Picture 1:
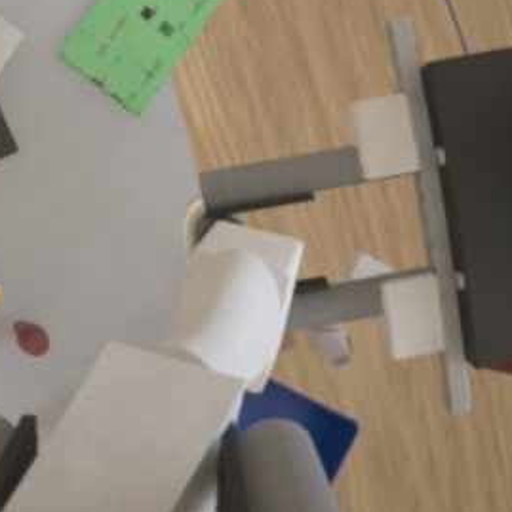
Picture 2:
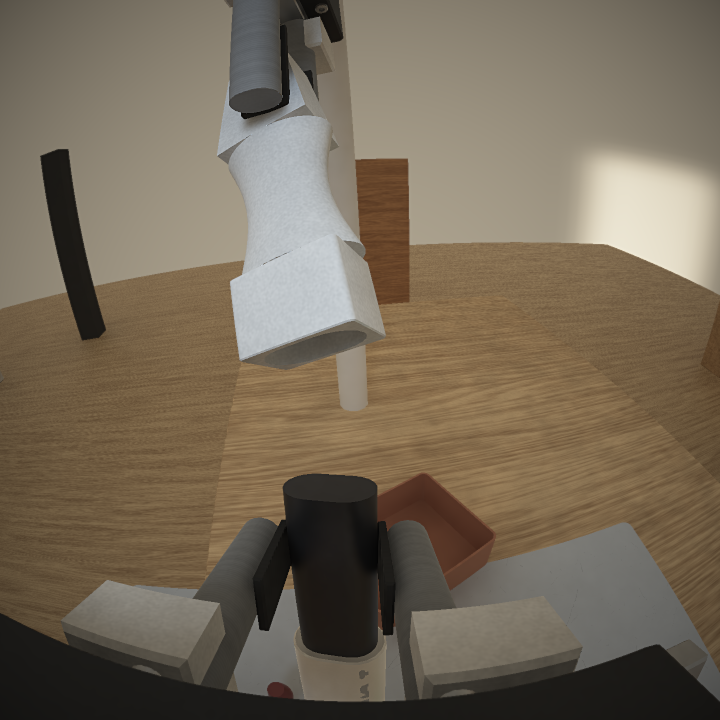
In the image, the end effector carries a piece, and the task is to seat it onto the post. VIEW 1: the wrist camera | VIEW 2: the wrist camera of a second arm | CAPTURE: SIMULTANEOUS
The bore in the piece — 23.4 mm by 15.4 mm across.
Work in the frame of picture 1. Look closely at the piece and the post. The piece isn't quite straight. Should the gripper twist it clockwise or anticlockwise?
anticlockwise

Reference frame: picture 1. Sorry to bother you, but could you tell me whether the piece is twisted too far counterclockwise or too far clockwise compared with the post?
Clockwise

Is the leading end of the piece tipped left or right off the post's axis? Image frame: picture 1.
Right

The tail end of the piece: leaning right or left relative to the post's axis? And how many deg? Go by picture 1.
17 deg left

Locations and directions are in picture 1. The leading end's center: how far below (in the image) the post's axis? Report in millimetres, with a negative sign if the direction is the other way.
+1.3

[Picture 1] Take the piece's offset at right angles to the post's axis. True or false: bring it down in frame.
False

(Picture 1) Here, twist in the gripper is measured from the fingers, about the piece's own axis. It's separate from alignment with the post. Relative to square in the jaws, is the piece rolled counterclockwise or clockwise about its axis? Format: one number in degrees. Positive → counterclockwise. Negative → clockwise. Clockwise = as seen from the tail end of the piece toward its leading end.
-8

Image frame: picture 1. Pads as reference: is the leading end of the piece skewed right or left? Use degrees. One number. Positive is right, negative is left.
+17

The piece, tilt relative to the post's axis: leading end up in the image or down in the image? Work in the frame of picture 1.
Up

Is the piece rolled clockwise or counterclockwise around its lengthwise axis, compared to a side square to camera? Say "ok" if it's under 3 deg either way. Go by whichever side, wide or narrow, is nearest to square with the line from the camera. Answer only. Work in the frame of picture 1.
Counterclockwise
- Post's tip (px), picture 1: (225, 263)
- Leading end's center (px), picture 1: (248, 287)
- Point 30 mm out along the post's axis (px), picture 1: (233, 279)
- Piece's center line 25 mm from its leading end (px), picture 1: (219, 339)
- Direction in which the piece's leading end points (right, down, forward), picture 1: [0.30, -0.17, 0.94]
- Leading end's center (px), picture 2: (314, 349)
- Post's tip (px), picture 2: (329, 487)
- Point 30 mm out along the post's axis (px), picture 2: (324, 361)
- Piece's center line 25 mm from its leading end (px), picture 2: (295, 248)
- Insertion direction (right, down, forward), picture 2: [0.02, 0.99, 0.12]
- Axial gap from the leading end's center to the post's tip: 33.1 mm
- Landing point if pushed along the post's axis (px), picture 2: (321, 491)
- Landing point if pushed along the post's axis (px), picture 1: (236, 267)

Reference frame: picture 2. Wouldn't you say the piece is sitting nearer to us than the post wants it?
Yes

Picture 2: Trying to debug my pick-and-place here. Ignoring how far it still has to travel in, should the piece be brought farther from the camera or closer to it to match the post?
Farther
